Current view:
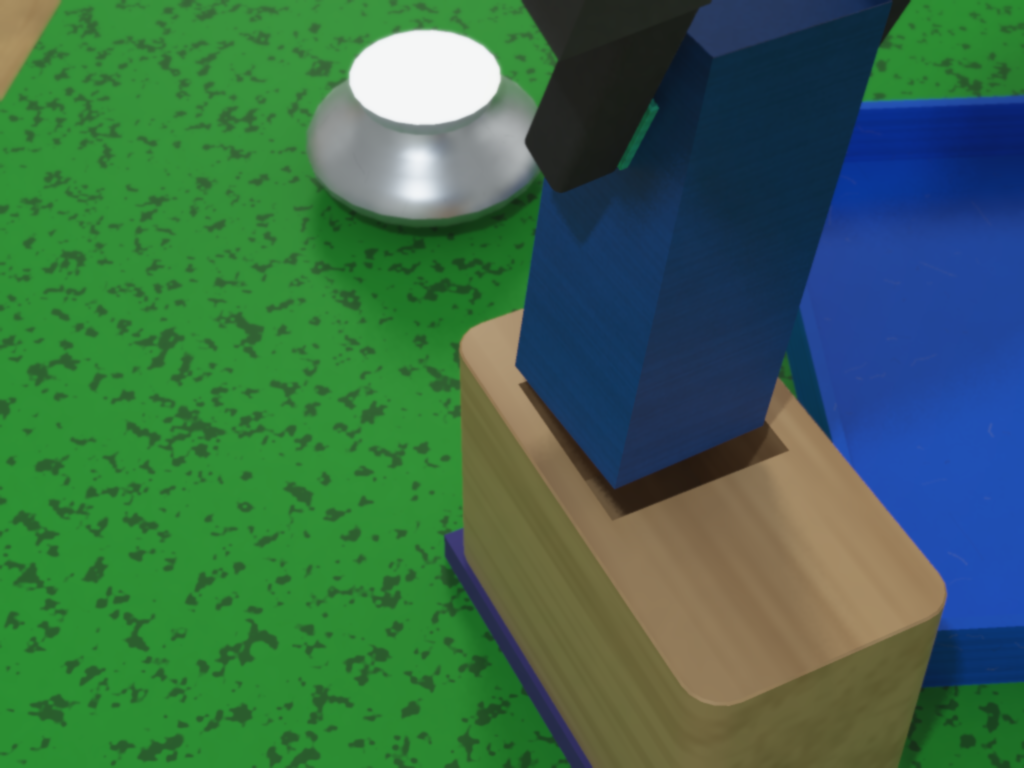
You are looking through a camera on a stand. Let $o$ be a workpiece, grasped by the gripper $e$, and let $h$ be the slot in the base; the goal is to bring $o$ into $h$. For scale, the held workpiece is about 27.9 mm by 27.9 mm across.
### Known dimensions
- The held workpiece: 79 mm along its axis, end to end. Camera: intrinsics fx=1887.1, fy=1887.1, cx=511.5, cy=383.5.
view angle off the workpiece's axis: 44 deg
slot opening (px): (651, 416)
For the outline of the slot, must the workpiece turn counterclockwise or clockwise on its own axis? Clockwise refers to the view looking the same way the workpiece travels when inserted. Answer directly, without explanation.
clockwise
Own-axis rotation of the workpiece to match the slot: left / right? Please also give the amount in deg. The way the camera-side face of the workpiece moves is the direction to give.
left, 5 deg
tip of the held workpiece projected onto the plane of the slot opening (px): (636, 418)
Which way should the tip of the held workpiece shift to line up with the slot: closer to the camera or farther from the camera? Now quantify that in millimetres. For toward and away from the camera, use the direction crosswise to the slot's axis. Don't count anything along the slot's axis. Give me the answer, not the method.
farther, 0.7 mm
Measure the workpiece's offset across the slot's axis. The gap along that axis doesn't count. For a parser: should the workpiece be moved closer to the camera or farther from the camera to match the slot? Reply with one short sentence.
It should be moved farther from the camera.
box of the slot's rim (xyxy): [518, 322, 789, 520]
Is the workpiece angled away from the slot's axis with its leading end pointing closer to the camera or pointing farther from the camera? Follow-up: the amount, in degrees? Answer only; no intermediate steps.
closer, 1 deg
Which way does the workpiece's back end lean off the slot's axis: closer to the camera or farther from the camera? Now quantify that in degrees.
farther, 1 deg
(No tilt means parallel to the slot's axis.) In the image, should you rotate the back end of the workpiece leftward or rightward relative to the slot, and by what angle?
Leftward, 6°
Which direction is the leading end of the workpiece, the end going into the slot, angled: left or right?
left
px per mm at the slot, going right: 6.4
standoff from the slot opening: 5.3 mm
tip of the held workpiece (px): (638, 396)
